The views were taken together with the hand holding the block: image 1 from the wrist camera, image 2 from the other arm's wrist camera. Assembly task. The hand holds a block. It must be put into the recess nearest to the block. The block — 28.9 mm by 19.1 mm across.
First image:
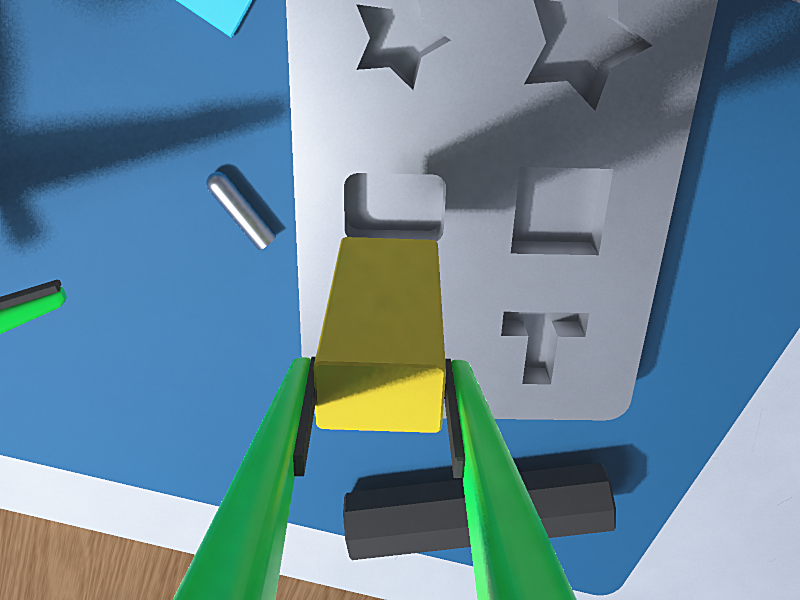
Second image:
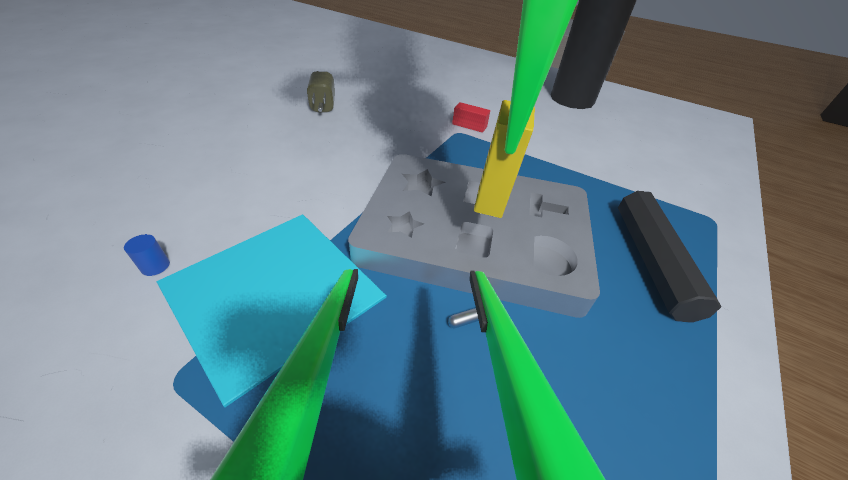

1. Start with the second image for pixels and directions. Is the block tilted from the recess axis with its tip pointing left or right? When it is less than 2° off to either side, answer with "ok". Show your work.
Tip at [489, 201]
30 mm back along its center line: [501, 165]
If it were straight, that would be at [499, 164]
The difference has a component of 2.5 px right
At about 1.63 px/mm, that's 2.5 / 1.63 = 1.5 mm
Its rear end leans asin(1.5 / 30) = 3° that way, so its tip points left
Answer: Left

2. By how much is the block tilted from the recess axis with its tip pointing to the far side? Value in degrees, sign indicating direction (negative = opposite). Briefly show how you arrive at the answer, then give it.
If it were straight, the block would be seen about 53° from end-on
It's seen about 51° from end-on
Its rear end leans 53 - 51 = 2° to the near side, so its tip points to the far side
Answer: +2

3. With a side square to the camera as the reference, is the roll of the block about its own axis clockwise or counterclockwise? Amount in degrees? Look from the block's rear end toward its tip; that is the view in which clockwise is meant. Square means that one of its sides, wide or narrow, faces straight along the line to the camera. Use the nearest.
4° counterclockwise

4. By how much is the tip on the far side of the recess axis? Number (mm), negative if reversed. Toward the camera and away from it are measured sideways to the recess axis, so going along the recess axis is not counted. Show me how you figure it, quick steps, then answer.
The second image: tip at [489, 201], recess at [475, 238]
The first image: tip at [388, 266], recess at [394, 209]
Let g be the gap along the axis, d the offset away from the second image's camera, and s the offset to the right in the second image
s ≈ 4.3 mm
In the second image it looks 26.9 mm out along the axis: 0.73 g + 0.68 d - 0.01 s = 26.9
In the first image it looks -2.1 mm across the axis (right is positive): 1.0 d - 0.07 s = -2.1
Solving: g = 38.6 mm, d = -1.8 mm
Answer: -1.8
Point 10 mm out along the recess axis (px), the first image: [394, 219]
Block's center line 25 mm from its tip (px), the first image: [385, 308]
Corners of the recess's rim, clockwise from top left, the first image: [343, 172], [446, 174], [442, 243], [344, 241]
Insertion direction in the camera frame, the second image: [-0.06, 0.71, 0.70]
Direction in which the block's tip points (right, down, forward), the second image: [-0.10, 0.68, 0.73]
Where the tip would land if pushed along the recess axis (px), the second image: [480, 241]
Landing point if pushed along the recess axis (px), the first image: [388, 220]

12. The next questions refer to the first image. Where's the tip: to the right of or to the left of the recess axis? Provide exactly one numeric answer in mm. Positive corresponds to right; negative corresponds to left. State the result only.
-2.1

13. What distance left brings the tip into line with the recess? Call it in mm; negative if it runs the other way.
-2.1
